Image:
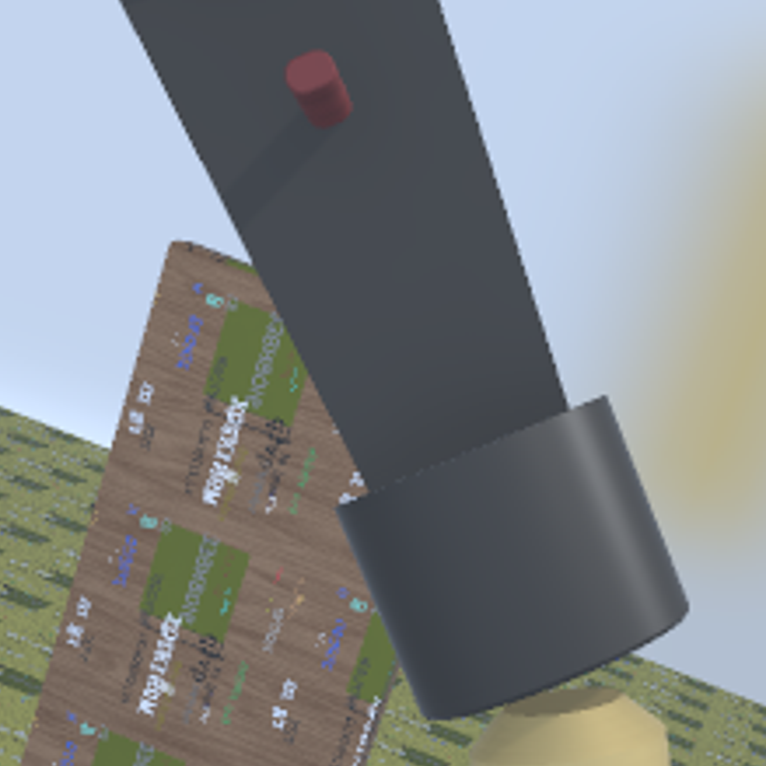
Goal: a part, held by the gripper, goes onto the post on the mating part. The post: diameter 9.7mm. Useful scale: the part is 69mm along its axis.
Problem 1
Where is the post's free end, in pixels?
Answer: x=562, y=701

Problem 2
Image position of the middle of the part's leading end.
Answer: x=557, y=664

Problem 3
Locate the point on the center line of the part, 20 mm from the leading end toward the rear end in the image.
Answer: x=396, y=273

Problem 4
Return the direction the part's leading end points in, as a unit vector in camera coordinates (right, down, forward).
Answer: [0.38, 0.91, 0.15]

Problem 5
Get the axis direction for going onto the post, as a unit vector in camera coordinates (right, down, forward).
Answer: [0.14, 0.97, 0.20]

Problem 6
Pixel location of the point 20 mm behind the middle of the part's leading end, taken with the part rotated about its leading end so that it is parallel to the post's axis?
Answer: x=500, y=243

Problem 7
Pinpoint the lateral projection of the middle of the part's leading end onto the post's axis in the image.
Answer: x=557, y=664

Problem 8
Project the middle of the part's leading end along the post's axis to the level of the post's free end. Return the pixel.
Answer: x=562, y=701

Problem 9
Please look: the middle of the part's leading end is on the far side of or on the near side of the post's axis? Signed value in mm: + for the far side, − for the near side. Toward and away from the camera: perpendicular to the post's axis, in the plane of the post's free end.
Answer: 0.0

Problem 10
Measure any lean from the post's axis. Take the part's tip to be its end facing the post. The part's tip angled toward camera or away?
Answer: toward
